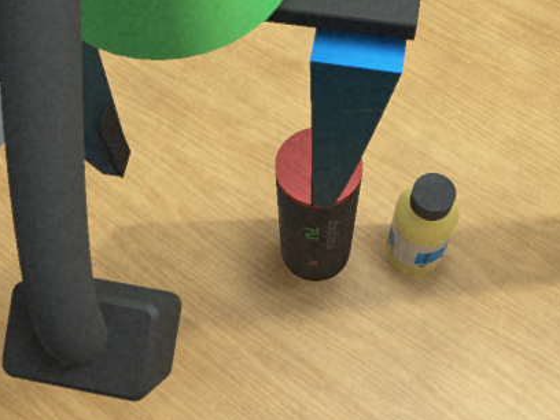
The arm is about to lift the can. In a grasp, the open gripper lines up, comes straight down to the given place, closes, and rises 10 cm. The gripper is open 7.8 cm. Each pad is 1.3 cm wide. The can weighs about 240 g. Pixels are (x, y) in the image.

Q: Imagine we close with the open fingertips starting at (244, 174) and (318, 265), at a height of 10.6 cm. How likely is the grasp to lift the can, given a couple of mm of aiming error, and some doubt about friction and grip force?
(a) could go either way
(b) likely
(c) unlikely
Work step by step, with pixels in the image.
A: Way in: clear.
The fingers overlap it by 2.8 cm from their tips.
They only catch its edge, so the first finger pushes it aside.
Answer: c
